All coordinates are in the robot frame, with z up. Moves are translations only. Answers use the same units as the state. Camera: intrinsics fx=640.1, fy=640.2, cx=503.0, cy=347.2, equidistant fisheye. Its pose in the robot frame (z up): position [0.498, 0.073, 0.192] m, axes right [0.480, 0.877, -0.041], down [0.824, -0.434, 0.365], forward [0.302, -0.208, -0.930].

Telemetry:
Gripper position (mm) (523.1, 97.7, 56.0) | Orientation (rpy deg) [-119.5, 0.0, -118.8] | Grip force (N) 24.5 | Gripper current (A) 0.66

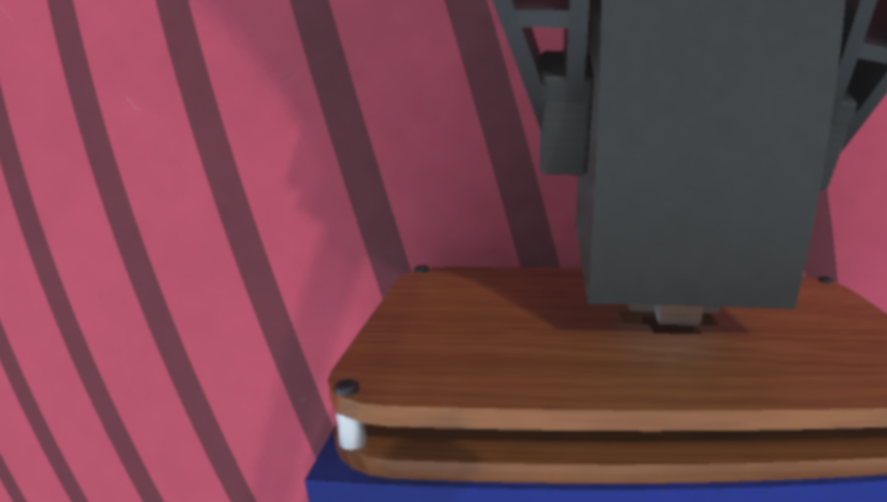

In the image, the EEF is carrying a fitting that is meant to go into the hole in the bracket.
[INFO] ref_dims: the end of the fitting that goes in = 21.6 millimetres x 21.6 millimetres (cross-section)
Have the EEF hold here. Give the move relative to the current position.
(0.0, 0.0, 0.0)
